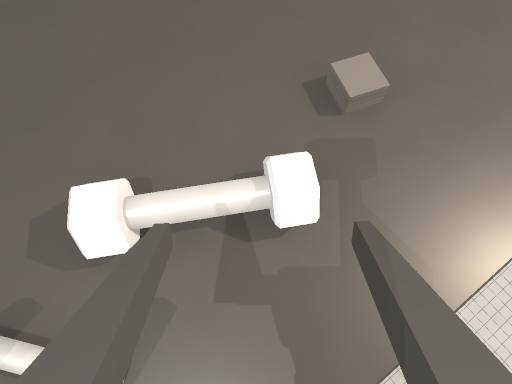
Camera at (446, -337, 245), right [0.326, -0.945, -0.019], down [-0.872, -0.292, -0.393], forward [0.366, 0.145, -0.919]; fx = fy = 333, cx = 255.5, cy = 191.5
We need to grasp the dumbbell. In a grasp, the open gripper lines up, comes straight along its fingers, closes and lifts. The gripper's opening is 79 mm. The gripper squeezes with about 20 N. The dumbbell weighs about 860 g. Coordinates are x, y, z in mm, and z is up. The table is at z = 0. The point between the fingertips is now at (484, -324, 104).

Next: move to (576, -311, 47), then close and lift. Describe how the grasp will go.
The fingers miss it, and close on air.

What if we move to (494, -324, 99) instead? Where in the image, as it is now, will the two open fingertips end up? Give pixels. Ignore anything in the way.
(183, 218) and (354, 216)

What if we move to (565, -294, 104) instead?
(183, 79) and (330, 76)

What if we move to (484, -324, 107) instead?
(169, 231) and (353, 229)

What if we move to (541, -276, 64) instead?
(157, 145) and (281, 144)
